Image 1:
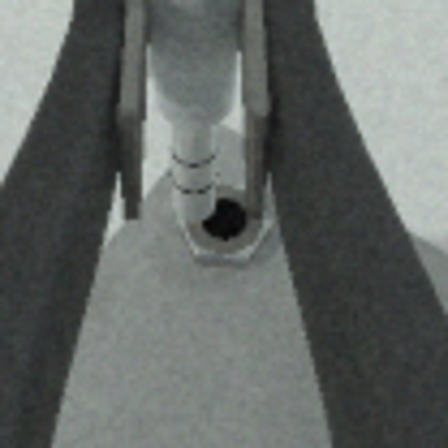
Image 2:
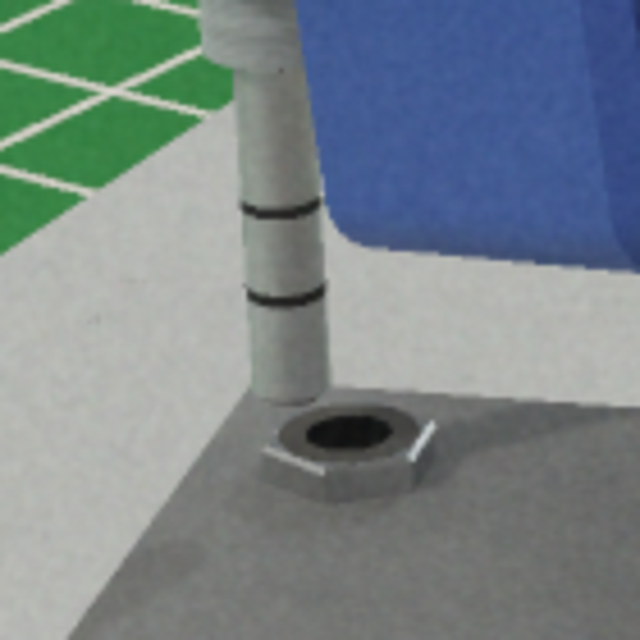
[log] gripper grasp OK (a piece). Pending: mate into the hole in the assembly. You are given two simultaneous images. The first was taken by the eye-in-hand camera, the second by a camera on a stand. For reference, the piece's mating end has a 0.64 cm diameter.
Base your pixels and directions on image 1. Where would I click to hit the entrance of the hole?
x=224, y=219

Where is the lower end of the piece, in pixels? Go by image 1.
x=193, y=205

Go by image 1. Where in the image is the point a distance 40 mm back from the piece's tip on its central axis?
x=194, y=47

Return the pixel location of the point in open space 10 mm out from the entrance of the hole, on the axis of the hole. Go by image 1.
x=225, y=185

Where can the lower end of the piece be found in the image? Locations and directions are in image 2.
x=292, y=395

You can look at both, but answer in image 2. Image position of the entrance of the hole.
x=349, y=433

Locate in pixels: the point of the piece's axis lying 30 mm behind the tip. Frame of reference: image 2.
x=271, y=44

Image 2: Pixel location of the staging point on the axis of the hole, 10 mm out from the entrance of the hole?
x=342, y=319

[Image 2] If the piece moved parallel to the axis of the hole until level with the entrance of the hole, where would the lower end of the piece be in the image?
x=295, y=443

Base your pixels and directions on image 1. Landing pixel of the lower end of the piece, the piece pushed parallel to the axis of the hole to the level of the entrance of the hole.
x=193, y=219

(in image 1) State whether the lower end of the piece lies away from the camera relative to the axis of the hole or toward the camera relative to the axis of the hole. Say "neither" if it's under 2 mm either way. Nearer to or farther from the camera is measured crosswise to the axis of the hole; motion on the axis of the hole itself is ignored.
neither

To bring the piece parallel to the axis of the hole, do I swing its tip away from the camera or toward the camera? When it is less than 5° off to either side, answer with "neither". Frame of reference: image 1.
neither

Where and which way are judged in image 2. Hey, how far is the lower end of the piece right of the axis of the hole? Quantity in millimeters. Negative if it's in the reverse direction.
-4.4

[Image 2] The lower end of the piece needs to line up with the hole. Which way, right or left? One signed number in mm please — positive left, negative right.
-4.4
